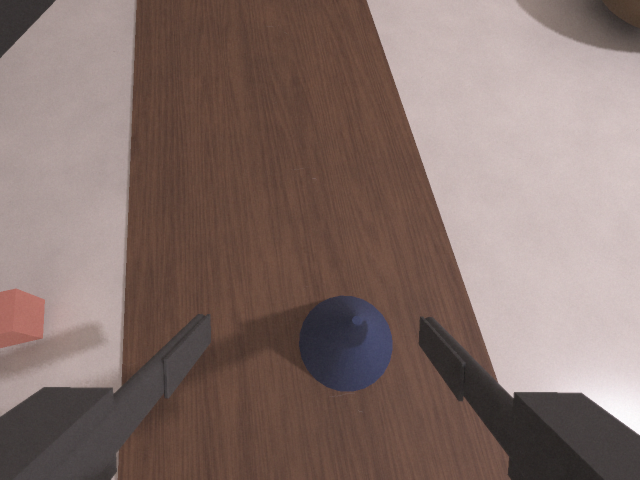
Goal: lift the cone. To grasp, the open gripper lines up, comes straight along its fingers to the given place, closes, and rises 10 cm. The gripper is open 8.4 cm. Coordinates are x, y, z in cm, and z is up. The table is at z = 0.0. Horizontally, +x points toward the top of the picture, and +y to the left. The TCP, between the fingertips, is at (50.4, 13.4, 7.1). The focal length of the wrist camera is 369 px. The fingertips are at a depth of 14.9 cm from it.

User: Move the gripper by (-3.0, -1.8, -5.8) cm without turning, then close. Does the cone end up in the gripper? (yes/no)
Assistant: no
